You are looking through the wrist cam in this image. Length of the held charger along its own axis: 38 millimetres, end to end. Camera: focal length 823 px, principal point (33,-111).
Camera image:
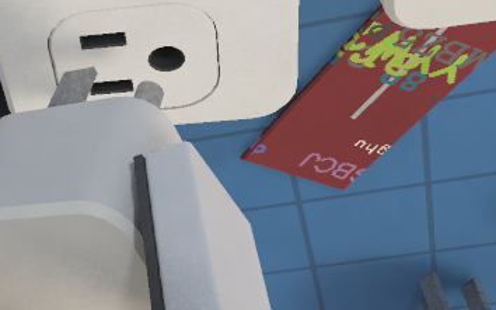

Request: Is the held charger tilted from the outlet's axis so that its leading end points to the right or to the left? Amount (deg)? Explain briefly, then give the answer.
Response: Leading end at (121,94)
30 mm back along its center line: (69,231)
If it were straight, that would be at (132,253)
The difference has a component of 61.1 px to the left
At about 6.75 px/mm, that's 61.1 / 6.75 = 9.1 mm
Its back end leans asin(9.1 / 30) = 18° that way, so its leading end points to the right
So: Right, 18°
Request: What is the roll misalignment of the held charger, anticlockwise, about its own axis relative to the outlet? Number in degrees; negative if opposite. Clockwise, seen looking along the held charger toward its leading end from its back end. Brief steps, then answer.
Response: Across its leading end, its midline runs from (82,100) to (163,87)
Matched to the outlet, that would run from (78,88) to (167,100)
So it's rolled about 21° anticlockwise
So: 21
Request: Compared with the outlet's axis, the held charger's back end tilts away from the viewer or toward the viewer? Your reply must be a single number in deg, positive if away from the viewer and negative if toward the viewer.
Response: -7
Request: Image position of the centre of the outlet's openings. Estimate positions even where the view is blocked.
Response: (134,62)
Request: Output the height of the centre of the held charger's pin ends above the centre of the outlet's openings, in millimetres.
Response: 8.0 mm
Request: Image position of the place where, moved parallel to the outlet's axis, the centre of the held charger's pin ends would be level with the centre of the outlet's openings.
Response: (119,60)
